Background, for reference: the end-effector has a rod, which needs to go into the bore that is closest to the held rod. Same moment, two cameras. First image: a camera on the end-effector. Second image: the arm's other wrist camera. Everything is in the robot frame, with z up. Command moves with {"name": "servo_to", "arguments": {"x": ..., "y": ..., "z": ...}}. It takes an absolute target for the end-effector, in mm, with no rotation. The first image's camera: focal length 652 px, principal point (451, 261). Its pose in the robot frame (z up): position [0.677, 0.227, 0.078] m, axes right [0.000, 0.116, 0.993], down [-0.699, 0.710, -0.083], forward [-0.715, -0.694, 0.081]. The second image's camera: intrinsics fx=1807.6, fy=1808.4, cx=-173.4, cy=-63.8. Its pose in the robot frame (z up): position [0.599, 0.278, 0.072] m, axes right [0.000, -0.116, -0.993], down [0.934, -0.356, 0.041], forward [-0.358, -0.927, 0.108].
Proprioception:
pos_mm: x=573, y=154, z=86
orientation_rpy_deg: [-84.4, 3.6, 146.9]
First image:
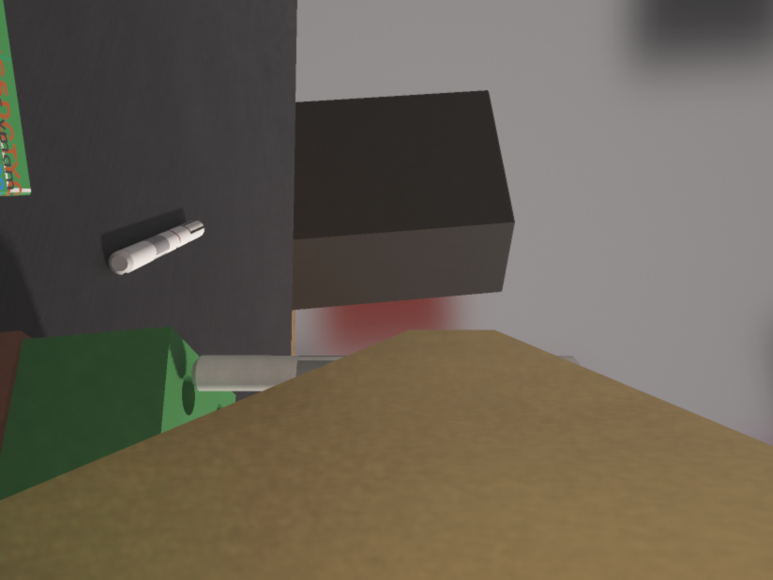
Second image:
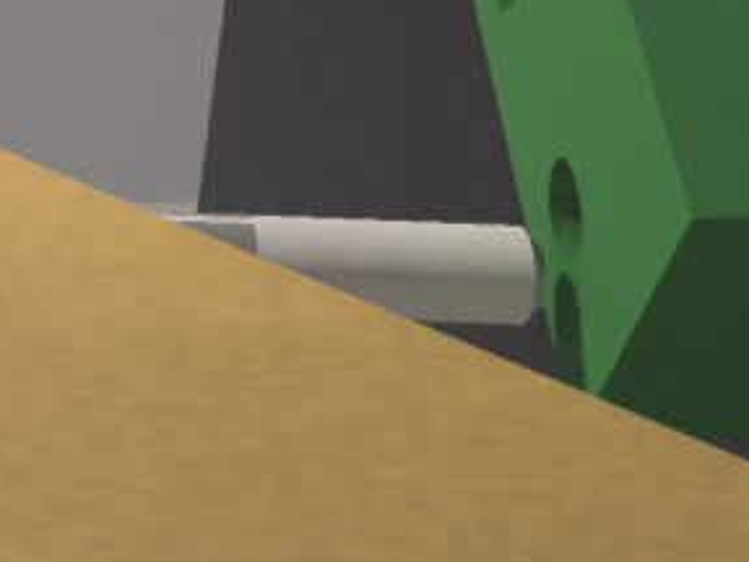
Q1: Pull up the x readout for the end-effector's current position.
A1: 573
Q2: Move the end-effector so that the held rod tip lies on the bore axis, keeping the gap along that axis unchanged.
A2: {"name": "servo_to", "arguments": {"x": 569, "y": 156, "z": 86}}
